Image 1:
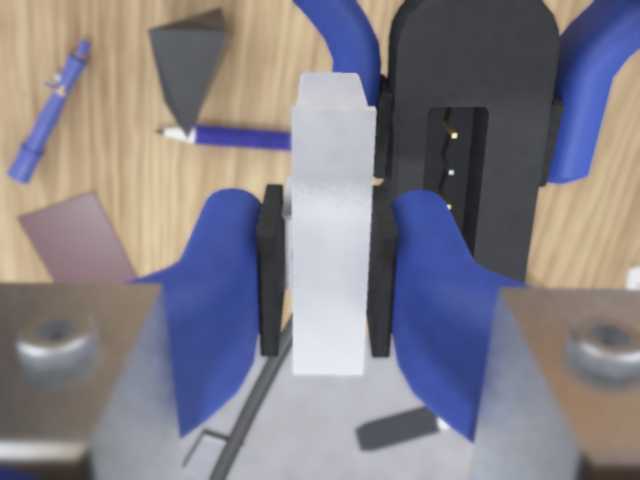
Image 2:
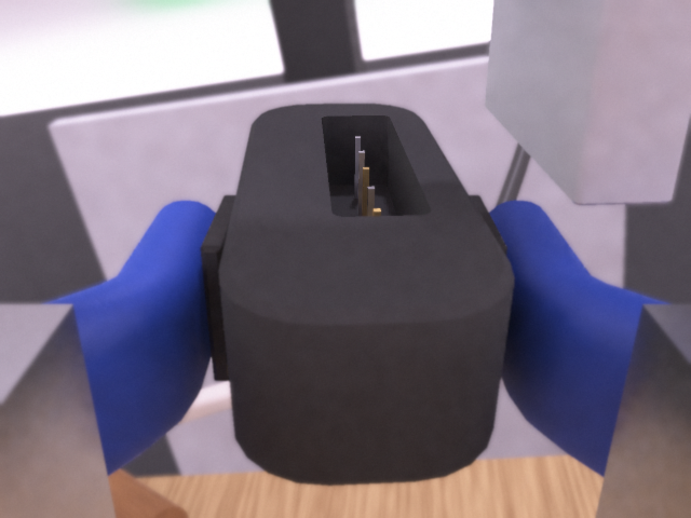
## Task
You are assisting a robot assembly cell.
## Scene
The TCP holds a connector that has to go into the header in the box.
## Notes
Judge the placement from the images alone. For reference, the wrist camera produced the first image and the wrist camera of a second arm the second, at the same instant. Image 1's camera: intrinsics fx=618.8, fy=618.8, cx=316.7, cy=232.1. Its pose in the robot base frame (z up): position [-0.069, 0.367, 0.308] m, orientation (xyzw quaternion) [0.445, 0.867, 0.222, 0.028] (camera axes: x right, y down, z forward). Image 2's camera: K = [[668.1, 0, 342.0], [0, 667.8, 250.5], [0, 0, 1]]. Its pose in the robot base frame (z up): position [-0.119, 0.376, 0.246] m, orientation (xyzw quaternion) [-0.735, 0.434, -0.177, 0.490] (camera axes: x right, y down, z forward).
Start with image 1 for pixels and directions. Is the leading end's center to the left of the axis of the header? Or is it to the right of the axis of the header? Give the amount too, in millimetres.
17.5 mm left
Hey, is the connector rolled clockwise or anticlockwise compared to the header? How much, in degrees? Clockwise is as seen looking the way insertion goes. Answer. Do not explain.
1.2° clockwise
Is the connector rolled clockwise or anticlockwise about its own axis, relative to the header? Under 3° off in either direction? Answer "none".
none
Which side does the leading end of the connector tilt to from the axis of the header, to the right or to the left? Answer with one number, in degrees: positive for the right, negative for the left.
-0.8
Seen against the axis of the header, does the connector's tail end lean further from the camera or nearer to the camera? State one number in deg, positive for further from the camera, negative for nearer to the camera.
0.7
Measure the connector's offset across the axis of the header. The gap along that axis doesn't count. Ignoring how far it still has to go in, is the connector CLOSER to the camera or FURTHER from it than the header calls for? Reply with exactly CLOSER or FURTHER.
CLOSER
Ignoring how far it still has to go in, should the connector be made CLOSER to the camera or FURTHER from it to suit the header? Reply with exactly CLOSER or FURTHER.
FURTHER
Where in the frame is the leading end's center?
(328, 180)
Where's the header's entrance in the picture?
(450, 210)
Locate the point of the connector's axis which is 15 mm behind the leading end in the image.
(329, 220)
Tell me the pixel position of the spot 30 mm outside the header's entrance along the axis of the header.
(494, 309)
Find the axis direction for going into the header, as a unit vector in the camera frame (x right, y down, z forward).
[0.02, -0.42, 0.91]
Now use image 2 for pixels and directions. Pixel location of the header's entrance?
(366, 155)
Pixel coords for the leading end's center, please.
(559, 145)
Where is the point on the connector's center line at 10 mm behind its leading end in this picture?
(572, 47)
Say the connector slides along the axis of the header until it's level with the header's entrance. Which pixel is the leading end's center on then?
(555, 171)
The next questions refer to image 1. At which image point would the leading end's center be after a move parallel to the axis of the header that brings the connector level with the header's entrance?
(328, 174)
